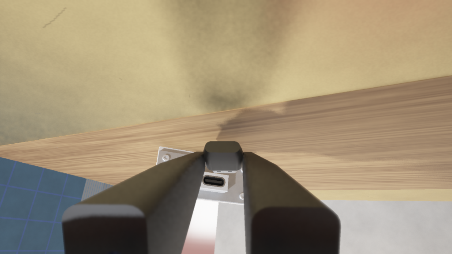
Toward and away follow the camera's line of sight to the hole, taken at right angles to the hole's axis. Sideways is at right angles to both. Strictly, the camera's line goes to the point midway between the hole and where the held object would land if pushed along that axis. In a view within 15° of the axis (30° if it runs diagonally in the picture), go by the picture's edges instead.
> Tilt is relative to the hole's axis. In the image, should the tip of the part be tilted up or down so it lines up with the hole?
up
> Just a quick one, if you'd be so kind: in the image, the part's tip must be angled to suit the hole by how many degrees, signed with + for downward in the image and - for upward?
-21°
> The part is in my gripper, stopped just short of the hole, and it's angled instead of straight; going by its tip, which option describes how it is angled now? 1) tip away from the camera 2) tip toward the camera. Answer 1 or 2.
1
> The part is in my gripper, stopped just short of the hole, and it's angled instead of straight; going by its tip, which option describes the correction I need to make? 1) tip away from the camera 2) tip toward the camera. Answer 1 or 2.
2
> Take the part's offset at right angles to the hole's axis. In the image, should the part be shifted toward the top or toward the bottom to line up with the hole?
Toward the bottom
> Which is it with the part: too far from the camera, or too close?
Too close to the camera, 1.4 mm.
